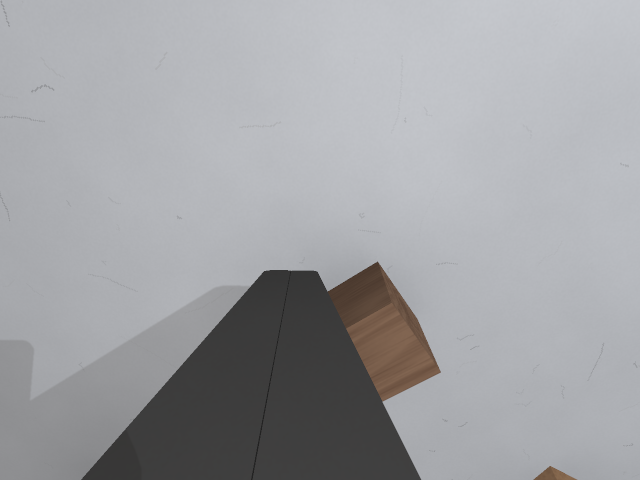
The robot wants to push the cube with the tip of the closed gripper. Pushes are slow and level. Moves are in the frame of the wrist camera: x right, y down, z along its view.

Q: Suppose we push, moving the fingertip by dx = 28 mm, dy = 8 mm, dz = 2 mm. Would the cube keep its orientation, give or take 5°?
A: No.

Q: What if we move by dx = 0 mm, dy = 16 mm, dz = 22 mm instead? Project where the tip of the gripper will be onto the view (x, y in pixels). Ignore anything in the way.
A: [297, 315]

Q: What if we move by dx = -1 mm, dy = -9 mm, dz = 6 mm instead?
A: [289, 241]

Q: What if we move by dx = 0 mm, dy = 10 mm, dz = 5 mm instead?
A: [293, 308]
